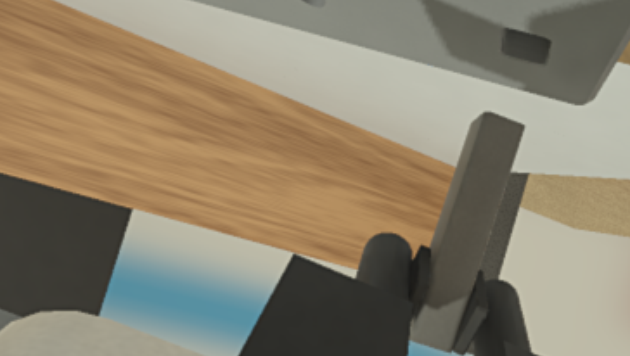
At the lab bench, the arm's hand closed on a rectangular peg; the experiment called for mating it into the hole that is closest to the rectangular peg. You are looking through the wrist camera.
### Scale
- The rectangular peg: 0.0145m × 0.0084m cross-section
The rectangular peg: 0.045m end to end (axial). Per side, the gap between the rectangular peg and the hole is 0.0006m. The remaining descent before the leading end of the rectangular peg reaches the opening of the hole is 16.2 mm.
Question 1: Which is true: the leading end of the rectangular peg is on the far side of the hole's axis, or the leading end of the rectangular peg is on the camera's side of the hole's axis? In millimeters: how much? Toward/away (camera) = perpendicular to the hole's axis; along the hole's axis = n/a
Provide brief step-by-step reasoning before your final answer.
Tip at (496, 124), hole at (524, 48)
Gap along the axis ≈ 16.2 mm
Pushed straight in, it lands at (519, 47)
Its miss has a component of 0.1 px away from the camera
Scale that way ≈ 1.8 px/mm
Offset = 0.1 / 1.8 = 0.1 mm
Final answer: Far side, 0.1 mm

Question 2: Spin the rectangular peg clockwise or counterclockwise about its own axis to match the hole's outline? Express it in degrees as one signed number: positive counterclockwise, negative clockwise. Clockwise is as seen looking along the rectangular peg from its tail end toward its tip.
14

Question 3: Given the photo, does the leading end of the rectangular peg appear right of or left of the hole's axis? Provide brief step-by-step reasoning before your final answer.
Tip at (496, 124), hole at (524, 48)
Gap along the axis ≈ 16.2 mm
Pushed straight in, it lands at (519, 47)
Its miss has a component of 5.0 px left
Scale that way ≈ 5.06 px/mm
Offset = 5.0 / 5.06 = 1.0 mm
Final answer: Left

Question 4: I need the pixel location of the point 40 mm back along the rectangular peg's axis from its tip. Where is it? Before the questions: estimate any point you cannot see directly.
(432, 318)

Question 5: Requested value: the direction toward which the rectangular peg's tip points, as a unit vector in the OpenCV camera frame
[0.31, -0.95, 0.07]

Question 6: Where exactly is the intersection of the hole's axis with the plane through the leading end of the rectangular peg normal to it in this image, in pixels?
(501, 126)
